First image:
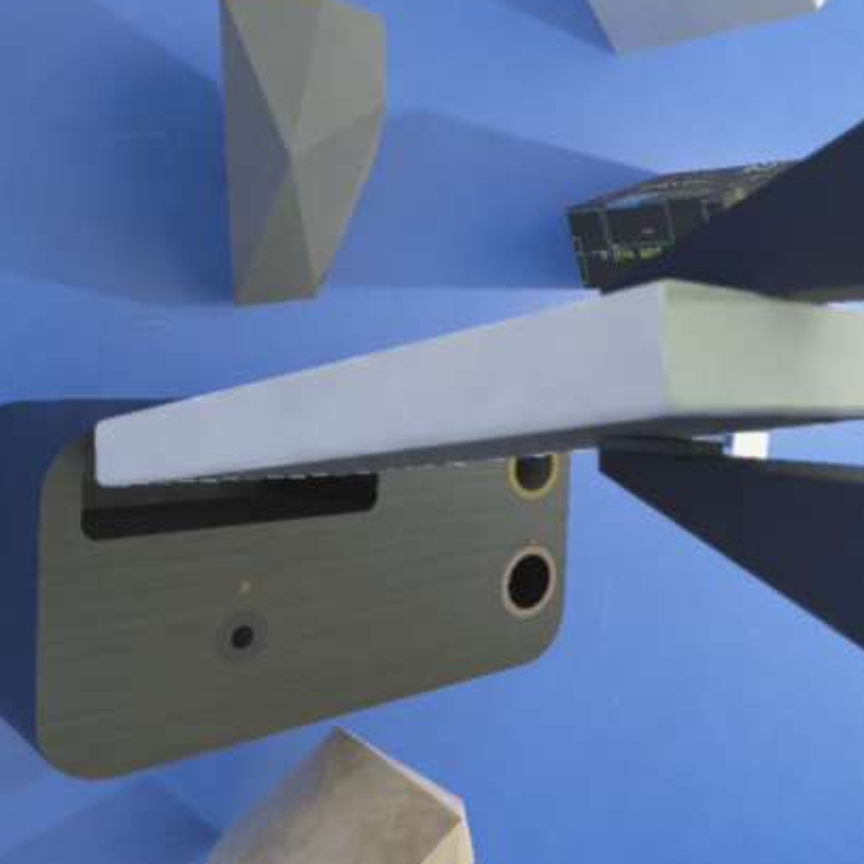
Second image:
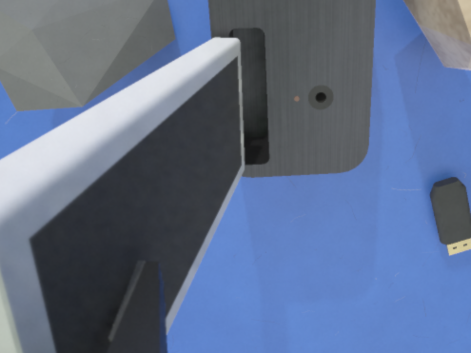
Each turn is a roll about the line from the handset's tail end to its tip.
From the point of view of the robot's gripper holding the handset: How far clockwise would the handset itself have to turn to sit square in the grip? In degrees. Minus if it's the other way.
-1

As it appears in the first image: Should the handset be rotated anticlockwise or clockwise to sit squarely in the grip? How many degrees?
anticlockwise, 1 degree
